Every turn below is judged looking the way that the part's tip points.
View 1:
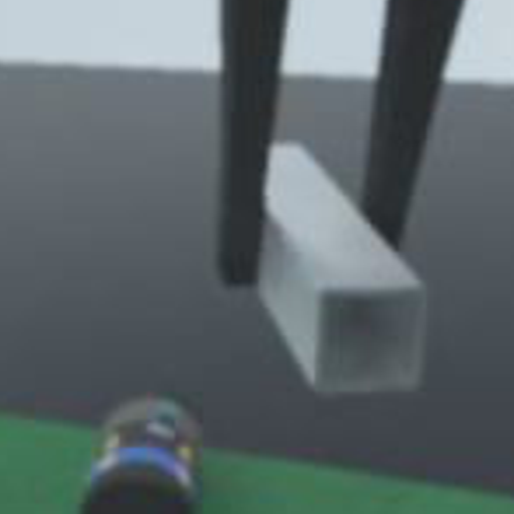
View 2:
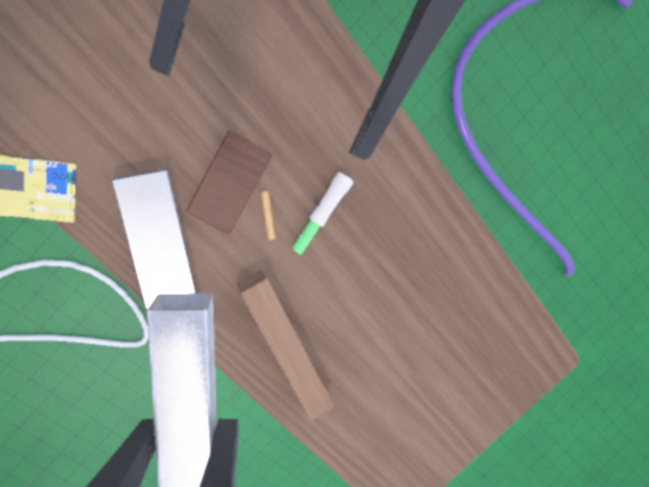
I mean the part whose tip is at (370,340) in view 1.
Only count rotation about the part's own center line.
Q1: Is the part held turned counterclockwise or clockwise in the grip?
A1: Clockwise
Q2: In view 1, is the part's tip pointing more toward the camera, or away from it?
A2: Toward
